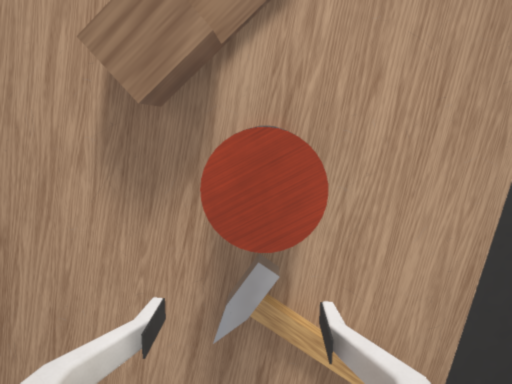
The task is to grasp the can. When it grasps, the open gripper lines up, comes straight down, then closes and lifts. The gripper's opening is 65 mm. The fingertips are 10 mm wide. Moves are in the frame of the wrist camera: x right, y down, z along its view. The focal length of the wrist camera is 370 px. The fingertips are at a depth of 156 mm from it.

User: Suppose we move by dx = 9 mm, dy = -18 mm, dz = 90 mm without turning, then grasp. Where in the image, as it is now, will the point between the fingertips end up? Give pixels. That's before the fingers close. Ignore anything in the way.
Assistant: [260, 240]

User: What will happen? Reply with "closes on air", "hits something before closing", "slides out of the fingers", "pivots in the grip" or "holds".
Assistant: slides out of the fingers

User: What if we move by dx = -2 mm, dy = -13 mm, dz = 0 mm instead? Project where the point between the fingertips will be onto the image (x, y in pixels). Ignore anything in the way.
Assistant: [236, 280]

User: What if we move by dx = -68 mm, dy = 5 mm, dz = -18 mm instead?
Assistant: [58, 338]

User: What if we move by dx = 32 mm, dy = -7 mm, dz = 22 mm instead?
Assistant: [309, 280]
